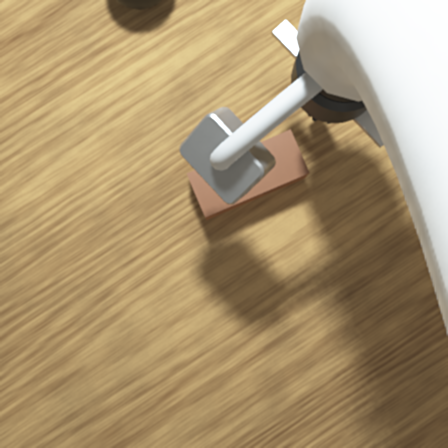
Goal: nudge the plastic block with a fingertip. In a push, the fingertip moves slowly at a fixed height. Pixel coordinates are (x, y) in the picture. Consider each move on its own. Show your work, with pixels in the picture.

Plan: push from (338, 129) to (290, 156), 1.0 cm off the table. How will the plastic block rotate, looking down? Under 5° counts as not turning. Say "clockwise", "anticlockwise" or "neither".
Center of mass: (247, 175)
Looking along the push, its line passes 0.3 cm left of the center of mass.
That leaves almost no lever to turn it.
Answer: neither

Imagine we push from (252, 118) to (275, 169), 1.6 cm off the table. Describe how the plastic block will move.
Center of mass: (247, 175)
Looking along the push, its line passes 2.3 cm left of the center of mass.
Pushing on the left turns it clockwise.
Answer: It slides, and turns clockwise by about 30° (seen from above).

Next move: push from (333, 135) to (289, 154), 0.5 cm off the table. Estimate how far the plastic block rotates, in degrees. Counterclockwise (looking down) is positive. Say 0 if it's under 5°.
Center of mass: (247, 175)
Looking along the push, its line passes 0.4 cm right of the center of mass.
That leaves almost no lever to turn it.
Answer: 0

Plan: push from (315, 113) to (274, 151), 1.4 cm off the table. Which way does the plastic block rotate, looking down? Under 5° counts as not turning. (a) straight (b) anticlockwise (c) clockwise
Center of mass: (247, 175)
The line of the push goes through the center of mass.
That leaves almost no lever to turn it.
Answer: a

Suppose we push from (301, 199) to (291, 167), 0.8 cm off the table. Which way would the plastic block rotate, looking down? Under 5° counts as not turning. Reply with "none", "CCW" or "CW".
Center of mass: (247, 175)
Looking along the push, its line passes 3.7 cm right of the center of mass.
Pushing on the right turns it counterclockwise.
Answer: CCW

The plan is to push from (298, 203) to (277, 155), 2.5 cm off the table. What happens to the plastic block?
Center of mass: (247, 175)
Looking along the push, its line passes 2.8 cm right of the center of mass.
Pushing on the right turns it counterclockwise.
Answer: It slides, and turns counterclockwise by about 30° (seen from above).
